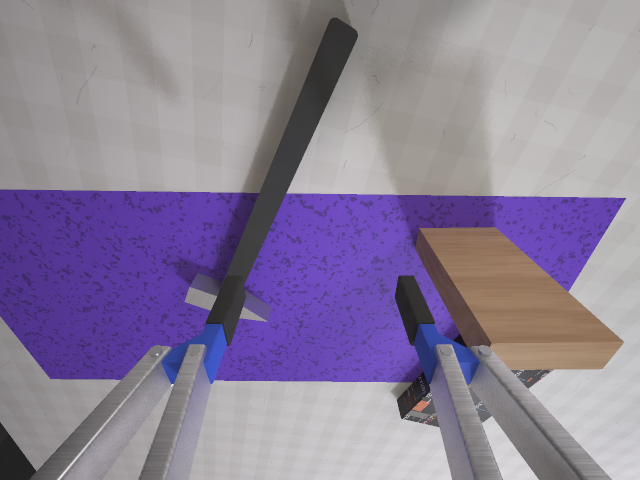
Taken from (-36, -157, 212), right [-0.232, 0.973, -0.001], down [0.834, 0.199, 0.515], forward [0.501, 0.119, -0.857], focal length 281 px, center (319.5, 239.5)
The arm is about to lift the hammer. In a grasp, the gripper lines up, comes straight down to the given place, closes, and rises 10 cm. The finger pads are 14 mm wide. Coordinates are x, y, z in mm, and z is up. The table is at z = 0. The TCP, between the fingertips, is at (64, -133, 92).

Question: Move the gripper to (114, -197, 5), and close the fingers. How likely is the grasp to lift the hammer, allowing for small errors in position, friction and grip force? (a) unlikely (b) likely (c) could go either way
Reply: b

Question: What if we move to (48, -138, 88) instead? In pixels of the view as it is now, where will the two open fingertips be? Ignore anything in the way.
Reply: (239, 259) and (396, 259)

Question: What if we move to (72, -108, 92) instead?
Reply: (285, 306) and (430, 306)

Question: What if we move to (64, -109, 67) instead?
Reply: (290, 267) and (421, 267)

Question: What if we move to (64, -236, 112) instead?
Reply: (4, 274) and (190, 274)

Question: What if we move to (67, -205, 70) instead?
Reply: (129, 245) and (270, 245)

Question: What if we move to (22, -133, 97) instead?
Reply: (250, 226) and (431, 226)

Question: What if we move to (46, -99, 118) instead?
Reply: (308, 309) and (492, 309)

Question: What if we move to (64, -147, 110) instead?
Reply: (205, 306) and (376, 306)
